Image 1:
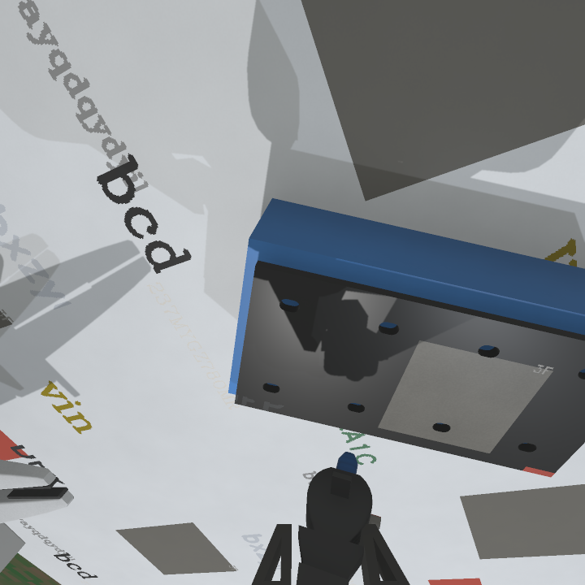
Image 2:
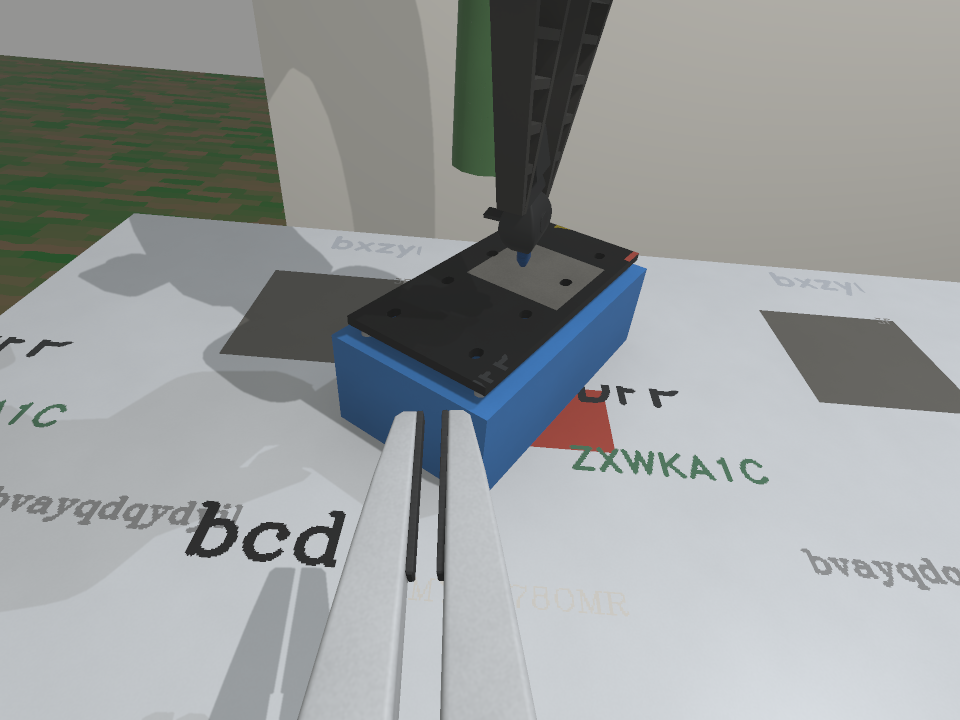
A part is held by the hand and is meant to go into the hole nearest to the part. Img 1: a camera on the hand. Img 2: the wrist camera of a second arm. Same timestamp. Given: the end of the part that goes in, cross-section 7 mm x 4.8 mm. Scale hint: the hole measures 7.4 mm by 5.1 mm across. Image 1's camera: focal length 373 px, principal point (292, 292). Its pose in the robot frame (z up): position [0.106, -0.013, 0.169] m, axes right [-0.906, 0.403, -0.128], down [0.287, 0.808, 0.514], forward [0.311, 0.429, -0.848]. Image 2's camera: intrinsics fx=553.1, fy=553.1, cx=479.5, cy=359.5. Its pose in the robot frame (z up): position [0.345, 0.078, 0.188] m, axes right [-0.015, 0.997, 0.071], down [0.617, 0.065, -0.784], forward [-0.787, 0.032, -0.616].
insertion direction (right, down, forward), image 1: [0.13, -0.51, 0.85]
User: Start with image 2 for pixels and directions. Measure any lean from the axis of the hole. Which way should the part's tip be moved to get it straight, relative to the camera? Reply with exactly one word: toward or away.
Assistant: toward
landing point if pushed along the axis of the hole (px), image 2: (516, 315)
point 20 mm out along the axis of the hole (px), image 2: (531, 273)
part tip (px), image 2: (523, 264)
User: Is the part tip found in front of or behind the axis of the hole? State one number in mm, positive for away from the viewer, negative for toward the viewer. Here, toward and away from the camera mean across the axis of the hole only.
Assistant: -2.0
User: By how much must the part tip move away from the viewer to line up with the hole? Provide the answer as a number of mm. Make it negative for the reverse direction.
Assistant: 2.0
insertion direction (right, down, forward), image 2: [-0.07, 0.78, 0.62]
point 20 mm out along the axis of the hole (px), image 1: (357, 449)
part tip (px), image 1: (349, 454)
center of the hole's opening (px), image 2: (525, 314)
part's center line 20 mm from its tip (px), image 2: (525, 221)
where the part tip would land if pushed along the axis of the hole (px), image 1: (349, 402)
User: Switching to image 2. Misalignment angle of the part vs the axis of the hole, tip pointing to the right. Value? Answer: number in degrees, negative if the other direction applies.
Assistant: 4
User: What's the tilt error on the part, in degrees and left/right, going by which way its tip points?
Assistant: 4° right
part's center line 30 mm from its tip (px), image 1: (331, 540)
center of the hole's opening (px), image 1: (356, 407)
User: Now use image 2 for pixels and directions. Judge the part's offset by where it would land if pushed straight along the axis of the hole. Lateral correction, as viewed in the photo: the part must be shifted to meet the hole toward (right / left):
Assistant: Right
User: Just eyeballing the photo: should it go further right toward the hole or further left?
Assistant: It should go further right.
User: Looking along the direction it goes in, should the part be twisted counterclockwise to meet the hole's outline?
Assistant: No.
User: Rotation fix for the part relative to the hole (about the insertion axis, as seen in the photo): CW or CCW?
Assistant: CW
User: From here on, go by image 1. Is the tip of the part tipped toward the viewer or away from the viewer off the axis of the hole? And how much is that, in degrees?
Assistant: away, 2°
